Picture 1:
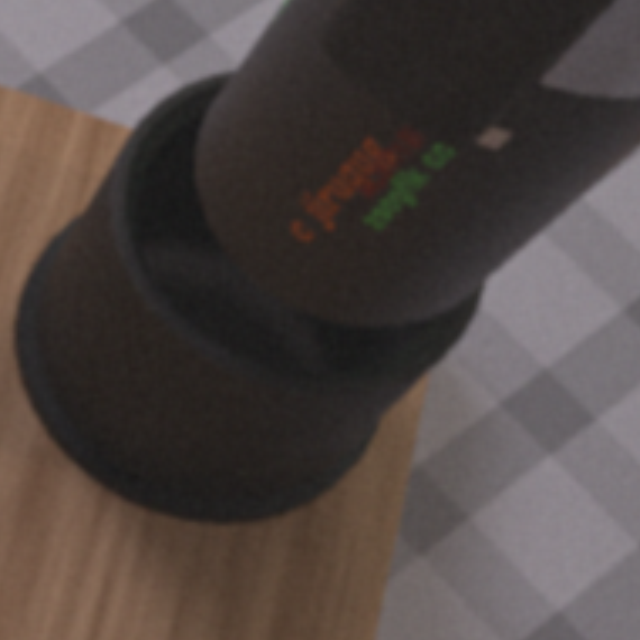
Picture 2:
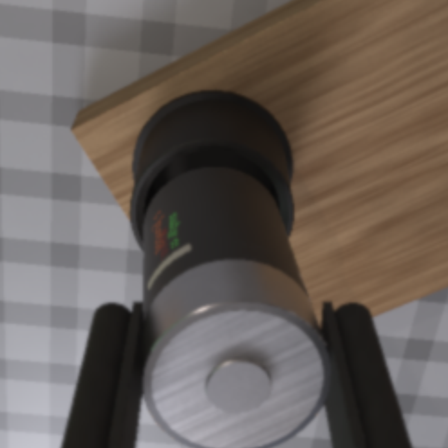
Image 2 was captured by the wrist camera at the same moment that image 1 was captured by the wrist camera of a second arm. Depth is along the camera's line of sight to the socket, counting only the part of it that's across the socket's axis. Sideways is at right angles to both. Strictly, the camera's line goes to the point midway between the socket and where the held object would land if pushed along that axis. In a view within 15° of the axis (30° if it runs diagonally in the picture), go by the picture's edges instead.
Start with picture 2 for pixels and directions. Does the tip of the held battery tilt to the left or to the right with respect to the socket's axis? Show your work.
Tip at (212, 230)
50 mm back along its center line: (232, 347)
If it were straight, that would be at (211, 357)
The difference has a component of 20.6 px to the right
At about 5.4 px/mm, that's 20.6 / 5.4 = 3.8 mm
Its back end leans asin(3.8 / 50) = 4° that way, so its tip points to the left
=> left

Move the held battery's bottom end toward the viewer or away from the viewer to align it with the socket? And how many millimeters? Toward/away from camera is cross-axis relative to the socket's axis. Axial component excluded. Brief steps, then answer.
Picture 2: tip at (212, 230), socket at (212, 216)
Picture 1: tip at (351, 183), socket at (299, 224)
Let g be the gap along the axis, d the offset away from picture 2's camera, and s the offset to the right in picture 2
s ≈ 0.1 mm
In picture 2 it looks 3.3 mm out along the axis: 0.46 g + 0.89 d = 3.3
In picture 1 it looks 6.2 mm out along the axis: 0.63 g + 0.11 d - 0.77 s = 6.2
Solving: g = 10.2 mm, d = -1.6 mm
=> away, 1.6 mm

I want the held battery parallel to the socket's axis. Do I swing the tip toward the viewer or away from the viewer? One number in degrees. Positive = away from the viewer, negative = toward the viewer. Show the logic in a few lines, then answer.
Tip at (212, 230)
50 mm back along its center line: (232, 347)
If it were straight, that would be at (211, 357)
The difference has a component of 9.1 px toward the viewer
At about 4.33 px/mm, that's 9.1 / 4.33 = 2.1 mm
Its back end leans asin(2.1 / 50) = 2° that way, so its tip points away from the viewer
=> -2
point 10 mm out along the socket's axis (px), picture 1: (338, 174)
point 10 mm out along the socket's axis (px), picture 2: (211, 235)
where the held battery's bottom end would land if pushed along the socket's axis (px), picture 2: (212, 211)
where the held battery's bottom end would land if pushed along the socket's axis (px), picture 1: (310, 234)
